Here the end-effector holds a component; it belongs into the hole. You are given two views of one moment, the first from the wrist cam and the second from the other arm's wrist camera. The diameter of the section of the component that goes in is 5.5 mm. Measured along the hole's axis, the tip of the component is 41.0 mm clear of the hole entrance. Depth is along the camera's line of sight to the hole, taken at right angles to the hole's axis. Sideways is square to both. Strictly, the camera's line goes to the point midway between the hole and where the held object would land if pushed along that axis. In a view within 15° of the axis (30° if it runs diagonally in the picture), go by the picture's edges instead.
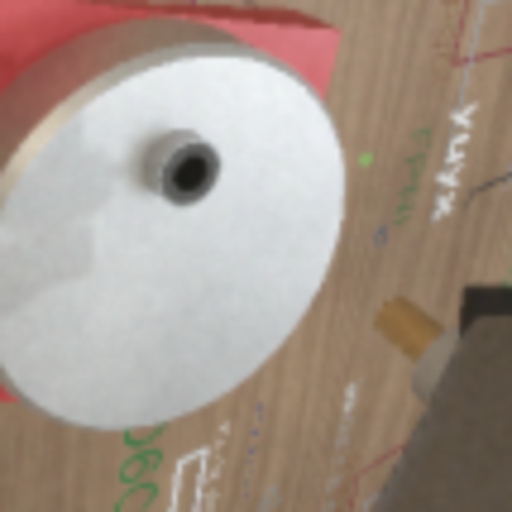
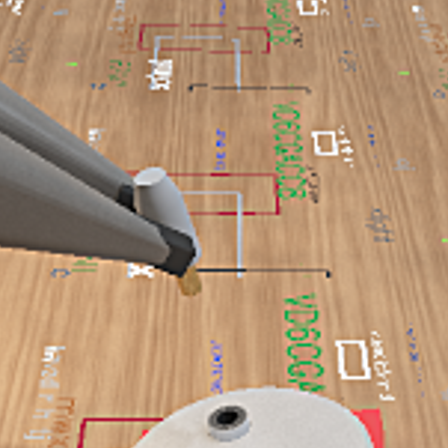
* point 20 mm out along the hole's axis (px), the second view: (213, 358)
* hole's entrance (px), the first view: (190, 173)
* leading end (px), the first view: (388, 311)
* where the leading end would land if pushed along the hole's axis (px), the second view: (223, 419)
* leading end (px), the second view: (192, 291)
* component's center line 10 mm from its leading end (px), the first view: (444, 357)
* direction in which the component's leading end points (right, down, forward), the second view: [0.18, 0.73, 0.66]
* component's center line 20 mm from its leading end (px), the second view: (168, 227)
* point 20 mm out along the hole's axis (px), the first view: (280, 235)
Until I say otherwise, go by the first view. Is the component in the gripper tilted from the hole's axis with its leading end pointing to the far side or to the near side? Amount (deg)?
1° to the far side
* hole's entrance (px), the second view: (227, 417)
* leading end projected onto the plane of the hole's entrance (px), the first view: (184, 175)
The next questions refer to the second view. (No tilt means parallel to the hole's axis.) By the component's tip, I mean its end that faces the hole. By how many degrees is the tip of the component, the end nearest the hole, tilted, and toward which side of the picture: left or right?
6° to the right
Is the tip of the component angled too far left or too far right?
Too far right
